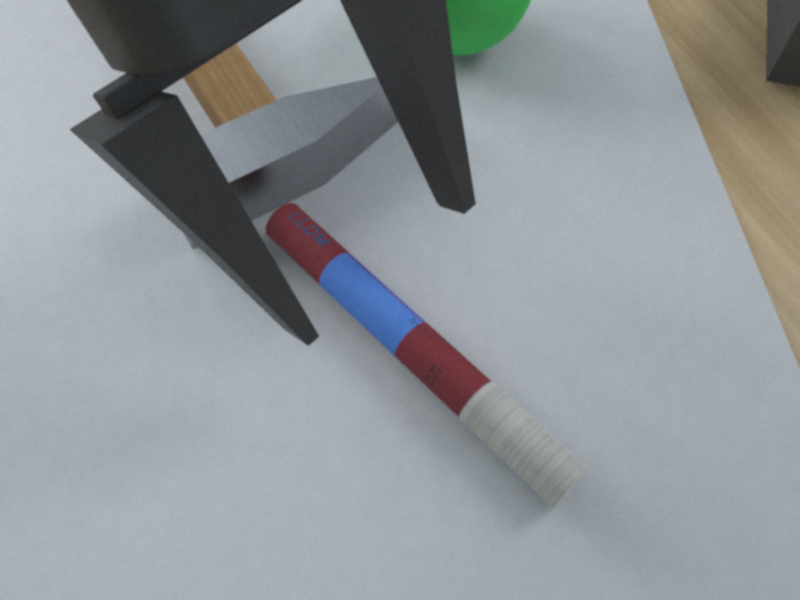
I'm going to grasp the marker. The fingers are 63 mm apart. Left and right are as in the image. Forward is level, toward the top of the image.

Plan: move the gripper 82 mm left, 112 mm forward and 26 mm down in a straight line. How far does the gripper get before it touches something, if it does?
About 54 mm
